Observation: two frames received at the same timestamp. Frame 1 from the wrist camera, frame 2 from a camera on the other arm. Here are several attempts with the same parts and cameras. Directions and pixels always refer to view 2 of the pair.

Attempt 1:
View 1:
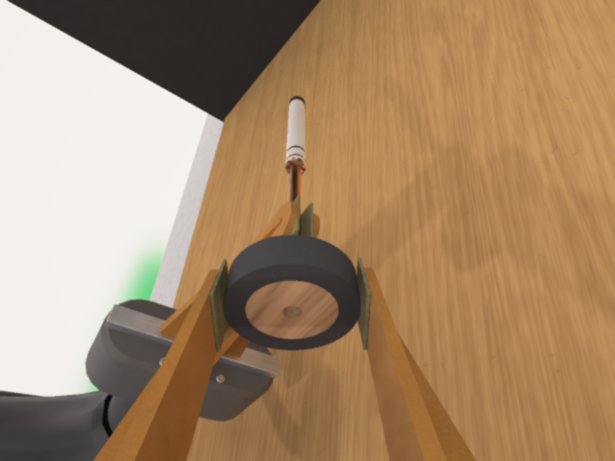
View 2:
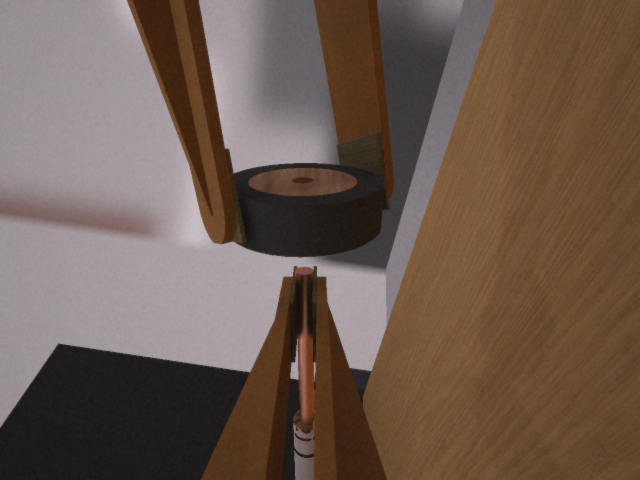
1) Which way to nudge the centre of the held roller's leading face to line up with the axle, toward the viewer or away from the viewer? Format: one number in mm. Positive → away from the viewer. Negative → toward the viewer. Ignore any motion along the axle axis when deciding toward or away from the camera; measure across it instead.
0.0
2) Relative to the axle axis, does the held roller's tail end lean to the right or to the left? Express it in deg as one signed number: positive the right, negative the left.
0
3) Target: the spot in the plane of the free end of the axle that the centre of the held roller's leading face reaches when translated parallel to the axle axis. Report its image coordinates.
[304, 270]
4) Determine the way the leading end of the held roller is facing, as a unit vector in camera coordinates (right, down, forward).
[0.00, 0.92, 0.39]

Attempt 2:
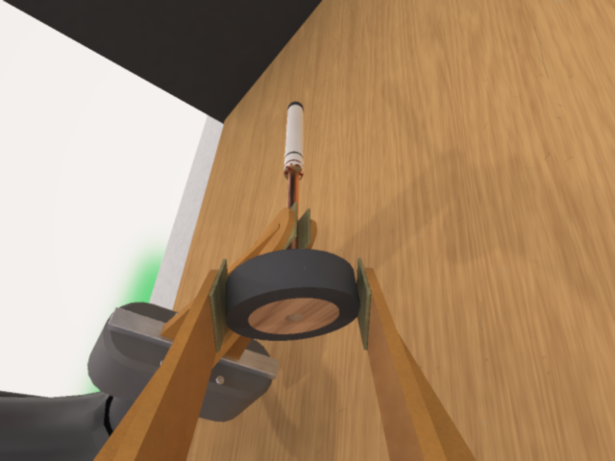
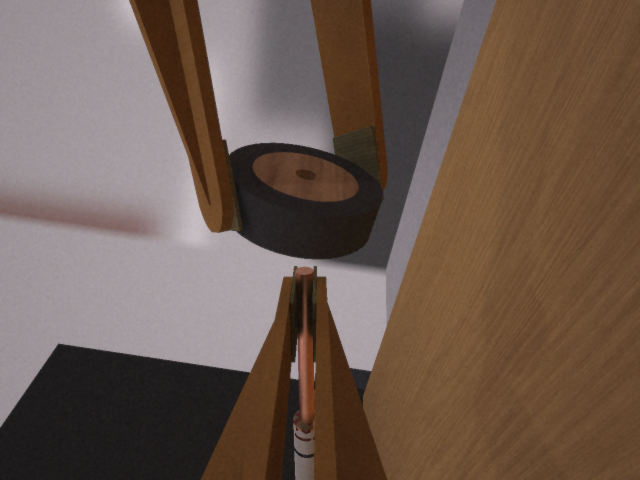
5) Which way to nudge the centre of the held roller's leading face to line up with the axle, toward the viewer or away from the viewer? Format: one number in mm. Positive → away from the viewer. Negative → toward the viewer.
-4.3
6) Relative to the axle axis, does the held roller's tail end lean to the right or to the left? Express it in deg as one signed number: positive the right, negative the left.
12
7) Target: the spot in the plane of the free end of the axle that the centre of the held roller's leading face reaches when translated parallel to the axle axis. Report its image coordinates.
[298, 265]
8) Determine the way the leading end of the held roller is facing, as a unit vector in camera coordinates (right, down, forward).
[-0.22, 0.82, 0.53]

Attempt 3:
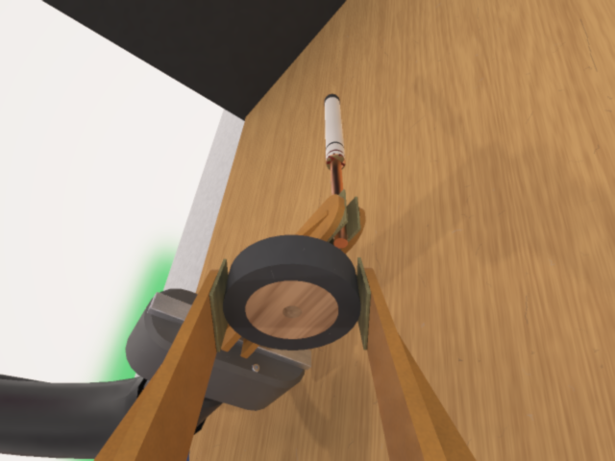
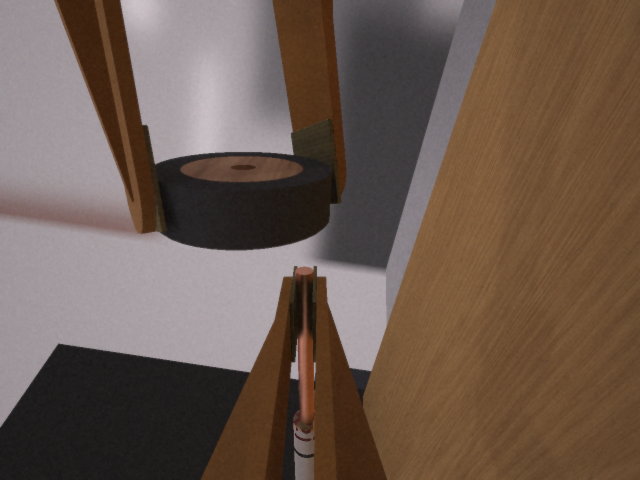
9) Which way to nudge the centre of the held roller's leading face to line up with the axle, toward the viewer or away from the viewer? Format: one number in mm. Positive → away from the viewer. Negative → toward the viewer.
8.2
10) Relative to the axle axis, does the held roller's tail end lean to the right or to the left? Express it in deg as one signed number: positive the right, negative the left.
2
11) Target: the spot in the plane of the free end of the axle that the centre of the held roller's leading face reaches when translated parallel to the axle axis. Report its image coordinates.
[250, 285]
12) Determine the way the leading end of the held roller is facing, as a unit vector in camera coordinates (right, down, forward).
[-0.03, 0.93, 0.37]

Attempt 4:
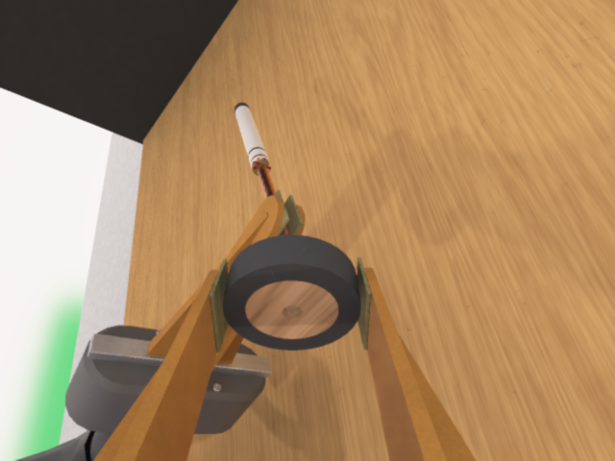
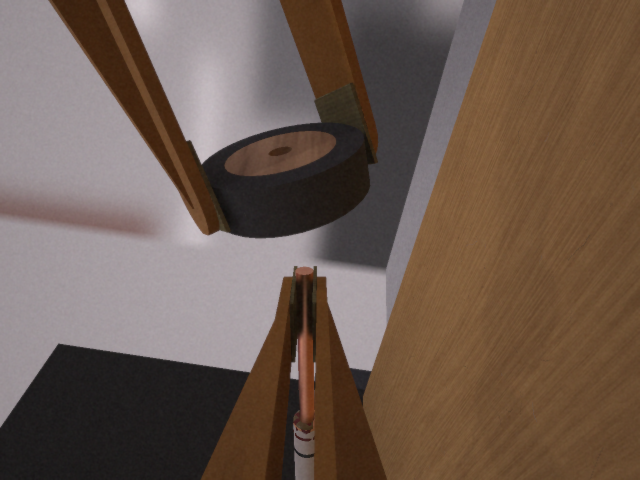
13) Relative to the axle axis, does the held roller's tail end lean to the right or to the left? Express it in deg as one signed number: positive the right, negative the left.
-11
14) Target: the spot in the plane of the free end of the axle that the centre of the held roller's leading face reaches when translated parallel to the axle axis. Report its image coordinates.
[293, 270]
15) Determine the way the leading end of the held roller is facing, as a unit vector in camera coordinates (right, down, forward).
[0.19, 0.83, 0.52]
